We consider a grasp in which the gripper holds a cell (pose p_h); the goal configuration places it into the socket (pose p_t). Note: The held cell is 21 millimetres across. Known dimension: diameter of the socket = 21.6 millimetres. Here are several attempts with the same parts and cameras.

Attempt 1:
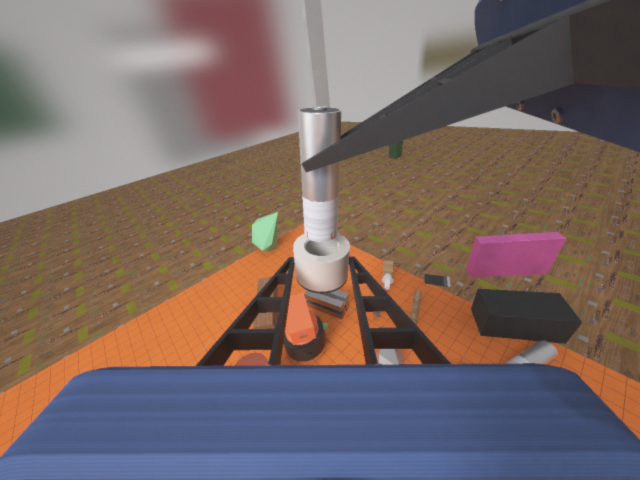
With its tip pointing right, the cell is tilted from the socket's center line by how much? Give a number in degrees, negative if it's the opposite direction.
0
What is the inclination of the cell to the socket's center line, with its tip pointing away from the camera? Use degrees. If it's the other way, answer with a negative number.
0
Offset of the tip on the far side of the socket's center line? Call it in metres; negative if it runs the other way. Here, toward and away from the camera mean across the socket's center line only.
0.0001
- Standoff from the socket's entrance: 0.0094 m

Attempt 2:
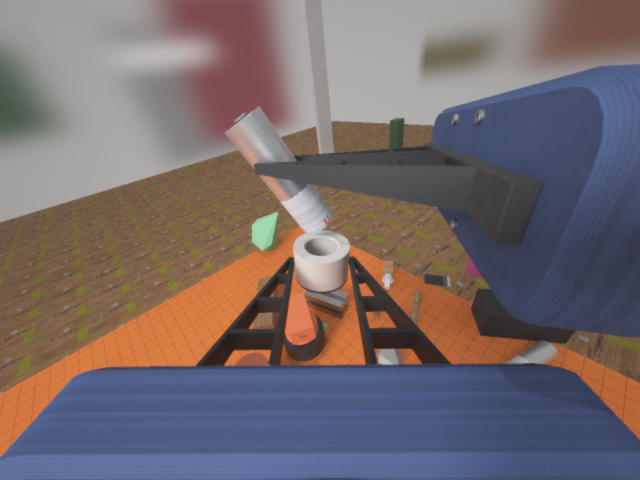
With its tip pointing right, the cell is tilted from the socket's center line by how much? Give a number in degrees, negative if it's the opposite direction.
31
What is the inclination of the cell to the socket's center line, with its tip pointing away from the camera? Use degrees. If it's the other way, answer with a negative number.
2
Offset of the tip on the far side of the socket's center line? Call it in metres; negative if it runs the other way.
0.0014
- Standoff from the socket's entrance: 0.0162 m

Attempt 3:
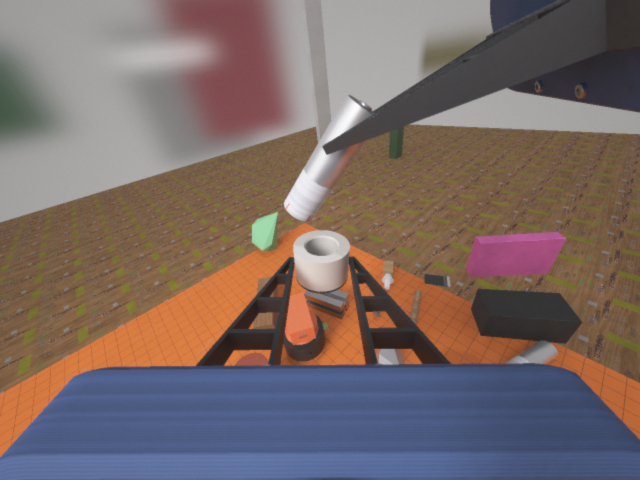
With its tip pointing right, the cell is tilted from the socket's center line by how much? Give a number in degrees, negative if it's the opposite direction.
-31
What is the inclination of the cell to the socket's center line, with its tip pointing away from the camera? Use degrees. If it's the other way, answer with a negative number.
7
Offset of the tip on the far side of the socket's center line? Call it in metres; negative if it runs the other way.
0.0111
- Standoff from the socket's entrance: 0.0206 m

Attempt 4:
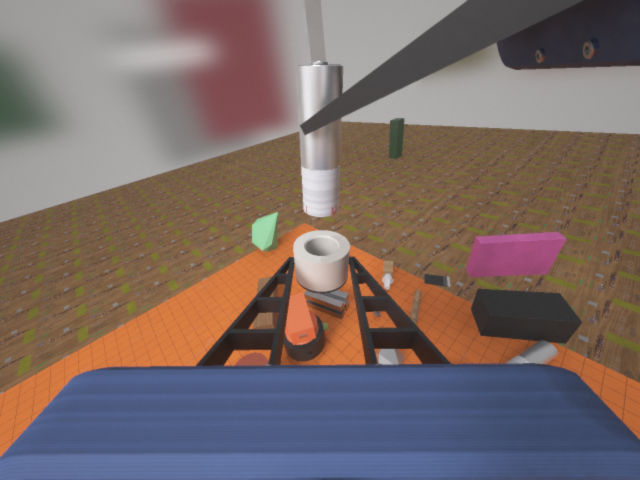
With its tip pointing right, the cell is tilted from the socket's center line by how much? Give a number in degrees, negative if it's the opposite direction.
0
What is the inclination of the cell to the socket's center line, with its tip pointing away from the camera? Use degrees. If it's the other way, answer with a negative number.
0
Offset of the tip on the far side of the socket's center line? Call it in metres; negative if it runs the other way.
0.0000
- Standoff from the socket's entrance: 0.0266 m

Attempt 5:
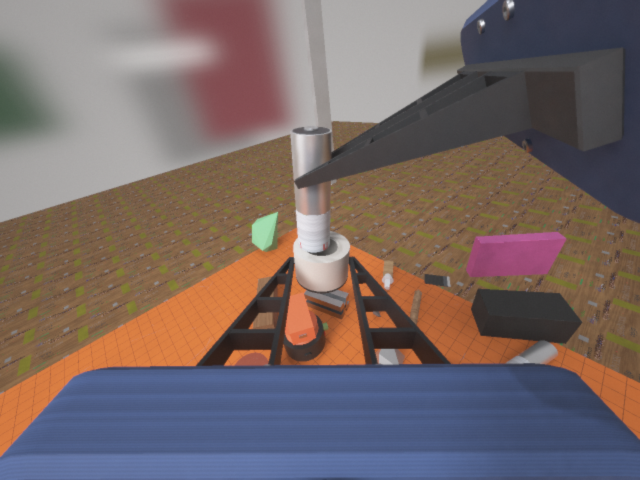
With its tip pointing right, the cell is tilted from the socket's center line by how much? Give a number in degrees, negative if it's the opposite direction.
0
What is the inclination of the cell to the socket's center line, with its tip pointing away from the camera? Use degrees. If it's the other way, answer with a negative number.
0
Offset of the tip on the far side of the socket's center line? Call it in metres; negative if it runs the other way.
0.0020
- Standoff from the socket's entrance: 0.0002 m

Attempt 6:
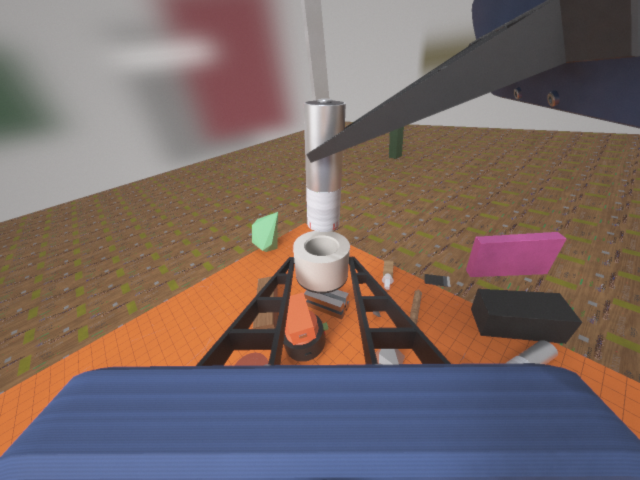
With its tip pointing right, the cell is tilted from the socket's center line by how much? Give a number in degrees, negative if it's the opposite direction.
-1
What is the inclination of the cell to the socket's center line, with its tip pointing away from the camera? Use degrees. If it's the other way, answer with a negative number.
1
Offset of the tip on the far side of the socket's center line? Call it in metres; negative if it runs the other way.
0.0075
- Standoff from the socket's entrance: 0.0119 m

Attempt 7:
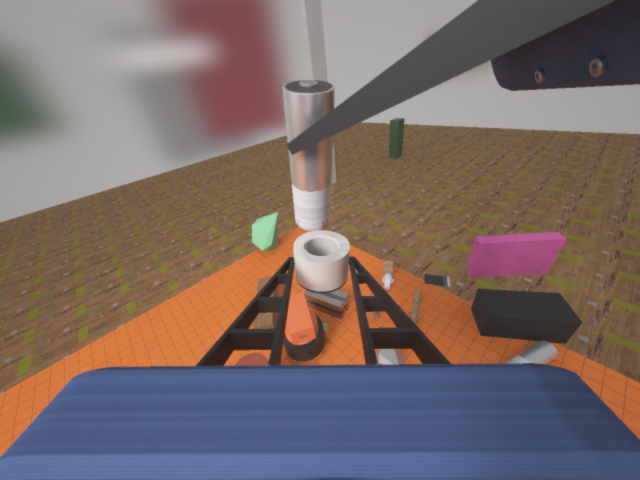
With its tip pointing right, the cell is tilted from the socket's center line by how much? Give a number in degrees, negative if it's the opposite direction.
0
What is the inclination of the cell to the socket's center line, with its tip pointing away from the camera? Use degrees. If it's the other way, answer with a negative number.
11
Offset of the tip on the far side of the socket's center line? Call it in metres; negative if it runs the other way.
-0.0022
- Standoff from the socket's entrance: 0.0210 m

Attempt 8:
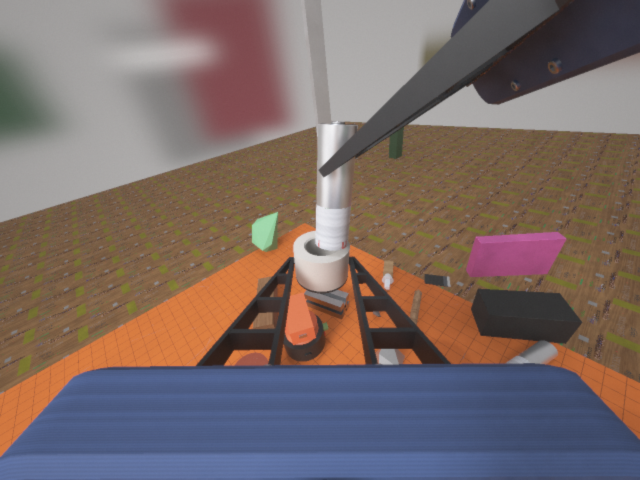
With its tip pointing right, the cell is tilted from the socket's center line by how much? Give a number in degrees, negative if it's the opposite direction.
-2
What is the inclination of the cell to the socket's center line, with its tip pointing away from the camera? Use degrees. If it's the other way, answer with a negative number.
-9
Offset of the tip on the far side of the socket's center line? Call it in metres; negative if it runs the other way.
-0.0014
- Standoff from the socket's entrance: 0.0025 m
